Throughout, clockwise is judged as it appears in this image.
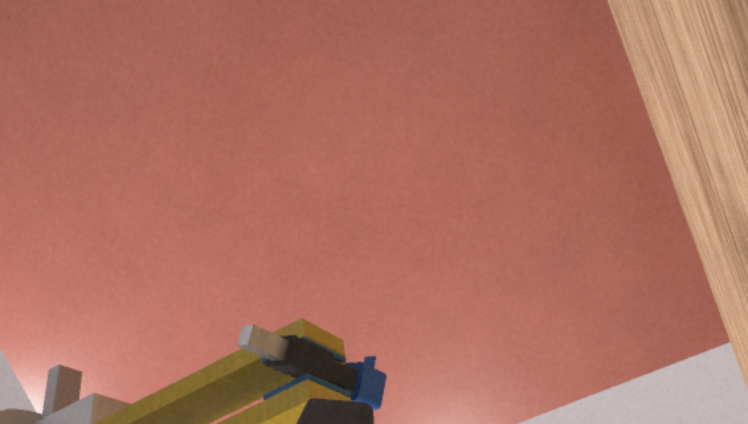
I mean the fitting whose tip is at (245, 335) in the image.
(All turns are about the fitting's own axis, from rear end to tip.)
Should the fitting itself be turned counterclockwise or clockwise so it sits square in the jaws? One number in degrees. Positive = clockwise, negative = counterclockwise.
-22

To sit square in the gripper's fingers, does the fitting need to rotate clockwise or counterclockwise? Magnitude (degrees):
counterclockwise, 22°

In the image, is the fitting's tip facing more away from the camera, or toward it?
toward
